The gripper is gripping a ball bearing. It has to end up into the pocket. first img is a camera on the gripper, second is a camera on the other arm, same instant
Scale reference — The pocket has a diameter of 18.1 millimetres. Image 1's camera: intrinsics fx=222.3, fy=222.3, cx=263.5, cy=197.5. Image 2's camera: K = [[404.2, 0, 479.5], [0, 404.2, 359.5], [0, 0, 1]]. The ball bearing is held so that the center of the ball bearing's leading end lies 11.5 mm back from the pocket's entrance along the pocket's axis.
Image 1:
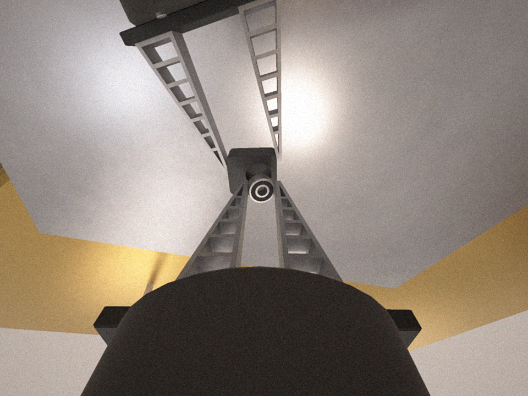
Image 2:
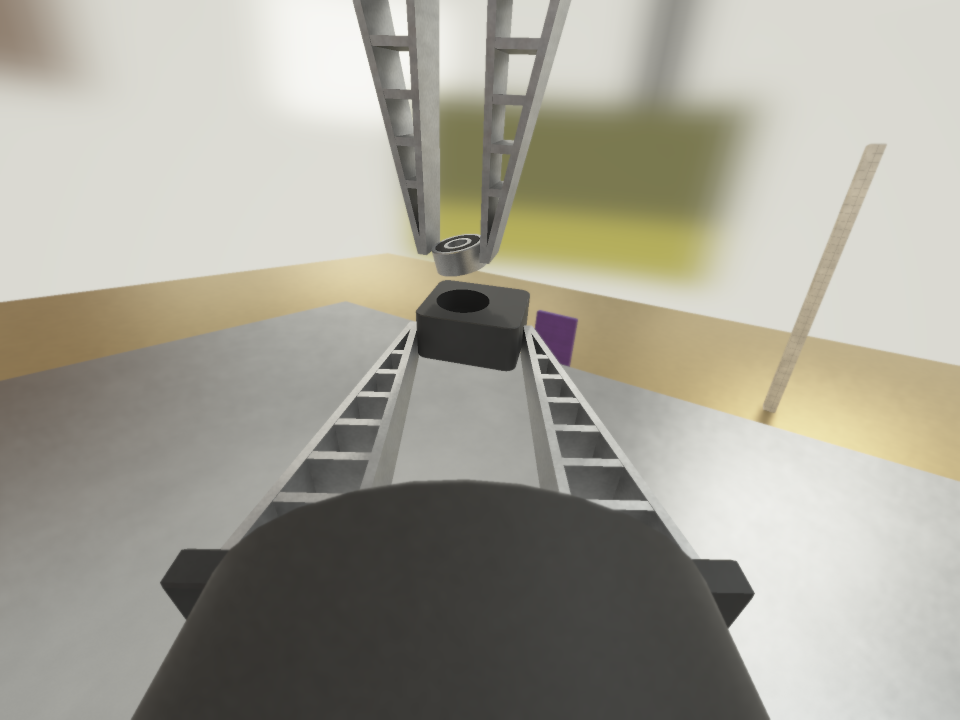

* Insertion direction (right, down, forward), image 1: [0.00, -0.53, 0.85]

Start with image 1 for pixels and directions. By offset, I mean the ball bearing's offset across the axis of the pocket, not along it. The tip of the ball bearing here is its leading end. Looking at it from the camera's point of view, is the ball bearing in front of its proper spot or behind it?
behind

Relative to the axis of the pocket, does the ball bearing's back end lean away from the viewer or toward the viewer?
Toward
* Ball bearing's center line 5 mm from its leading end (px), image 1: (261, 189)
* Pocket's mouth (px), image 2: (463, 300)
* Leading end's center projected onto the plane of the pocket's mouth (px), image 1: (260, 178)
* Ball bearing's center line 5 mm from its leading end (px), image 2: (459, 250)
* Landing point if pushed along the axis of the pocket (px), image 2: (462, 297)
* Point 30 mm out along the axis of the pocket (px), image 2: (464, 208)
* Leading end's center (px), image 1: (259, 186)
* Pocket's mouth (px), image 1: (258, 175)

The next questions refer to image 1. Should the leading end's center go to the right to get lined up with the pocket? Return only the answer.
No

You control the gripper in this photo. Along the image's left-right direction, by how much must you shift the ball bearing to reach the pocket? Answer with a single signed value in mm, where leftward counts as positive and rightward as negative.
+1.1 mm
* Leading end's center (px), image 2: (462, 265)

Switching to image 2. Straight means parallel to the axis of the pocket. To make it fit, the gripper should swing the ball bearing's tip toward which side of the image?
Left

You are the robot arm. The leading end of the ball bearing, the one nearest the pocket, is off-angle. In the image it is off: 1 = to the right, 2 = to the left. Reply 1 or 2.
1

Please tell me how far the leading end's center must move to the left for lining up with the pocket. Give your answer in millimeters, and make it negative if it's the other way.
-0.3
